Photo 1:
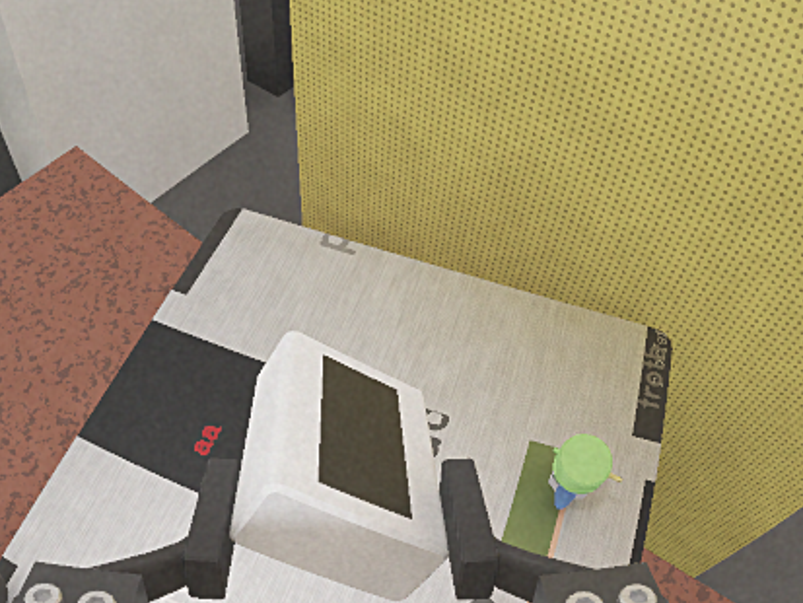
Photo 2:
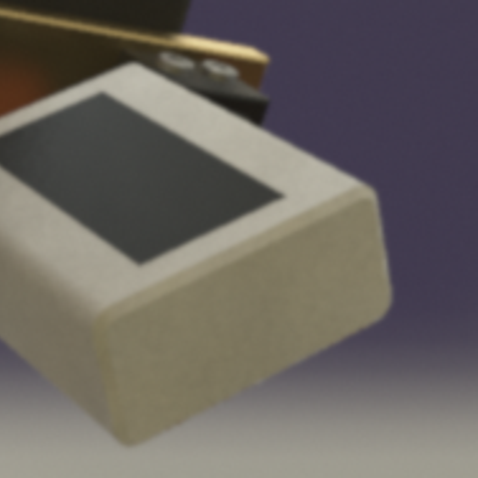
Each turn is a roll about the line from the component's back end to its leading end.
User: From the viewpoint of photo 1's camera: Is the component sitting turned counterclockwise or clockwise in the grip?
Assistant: Clockwise
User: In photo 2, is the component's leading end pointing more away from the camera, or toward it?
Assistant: Toward
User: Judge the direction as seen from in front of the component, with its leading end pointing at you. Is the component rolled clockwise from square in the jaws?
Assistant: No
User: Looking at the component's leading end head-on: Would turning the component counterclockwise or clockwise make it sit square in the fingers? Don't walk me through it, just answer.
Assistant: Clockwise
